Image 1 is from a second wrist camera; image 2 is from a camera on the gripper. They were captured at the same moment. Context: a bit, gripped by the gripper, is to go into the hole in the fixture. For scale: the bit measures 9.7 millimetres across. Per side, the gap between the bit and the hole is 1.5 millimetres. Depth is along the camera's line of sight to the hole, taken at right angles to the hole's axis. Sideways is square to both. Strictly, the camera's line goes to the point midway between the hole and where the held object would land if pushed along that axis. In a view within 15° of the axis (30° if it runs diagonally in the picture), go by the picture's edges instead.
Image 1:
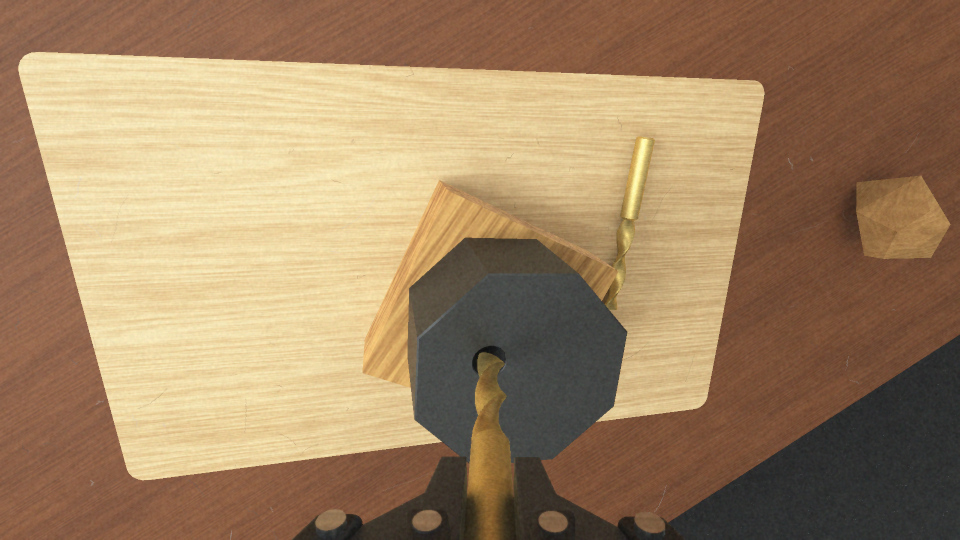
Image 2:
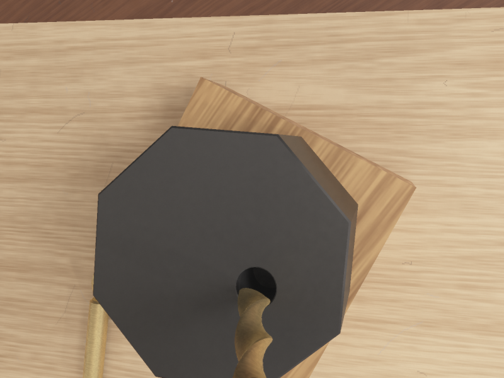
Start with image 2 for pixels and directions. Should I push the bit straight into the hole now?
No. Tilt the bit's back end 12.7° to the left and 6.9° toward the top of the picture, pivoting on its leading end. Move the bit 2.2 mm toward the top of the picture. Then push it straight in.
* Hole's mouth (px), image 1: [489, 361]
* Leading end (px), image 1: [490, 359]
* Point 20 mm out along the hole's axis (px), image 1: [502, 392]
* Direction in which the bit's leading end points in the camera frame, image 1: [0.01, -0.20, 0.98]
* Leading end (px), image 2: [253, 297]
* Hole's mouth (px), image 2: [255, 287]
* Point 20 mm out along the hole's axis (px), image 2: [239, 306]
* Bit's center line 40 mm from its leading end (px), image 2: [253, 364]
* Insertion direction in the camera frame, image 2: [0.23, -0.08, 0.97]
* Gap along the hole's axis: 2.6 mm
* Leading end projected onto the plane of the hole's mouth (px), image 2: [255, 294]
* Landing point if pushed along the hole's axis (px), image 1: [489, 356]
